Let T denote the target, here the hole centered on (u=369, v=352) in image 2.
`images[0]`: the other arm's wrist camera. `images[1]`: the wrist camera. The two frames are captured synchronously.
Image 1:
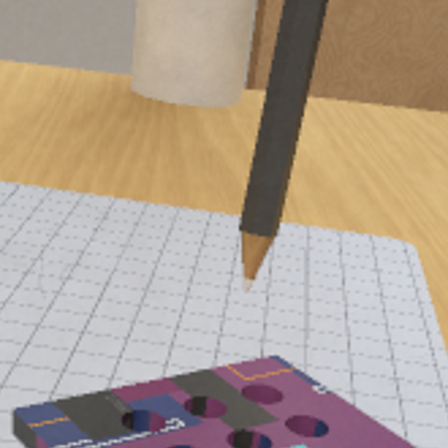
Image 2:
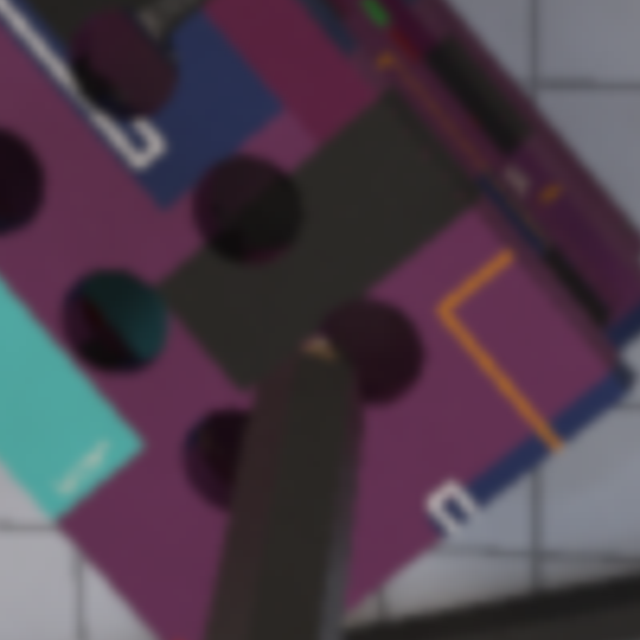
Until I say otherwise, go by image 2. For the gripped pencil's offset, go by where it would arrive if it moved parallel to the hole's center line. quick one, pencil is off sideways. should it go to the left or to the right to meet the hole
to the left

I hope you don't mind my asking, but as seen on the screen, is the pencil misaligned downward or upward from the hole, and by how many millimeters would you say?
Upward, 6.3 mm

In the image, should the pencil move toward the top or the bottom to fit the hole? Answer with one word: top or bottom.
bottom

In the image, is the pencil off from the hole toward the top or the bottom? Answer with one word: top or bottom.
top

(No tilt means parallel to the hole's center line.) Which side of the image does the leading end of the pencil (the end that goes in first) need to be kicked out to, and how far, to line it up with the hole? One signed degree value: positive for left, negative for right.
-10°

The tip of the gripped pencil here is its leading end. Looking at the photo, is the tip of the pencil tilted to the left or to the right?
To the left.

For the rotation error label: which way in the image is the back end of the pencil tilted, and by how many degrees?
Right, 10°

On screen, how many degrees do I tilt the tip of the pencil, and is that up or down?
3°, down

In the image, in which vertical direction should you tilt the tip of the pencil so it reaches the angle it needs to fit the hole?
Down

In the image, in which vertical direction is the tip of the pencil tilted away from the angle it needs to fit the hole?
Up
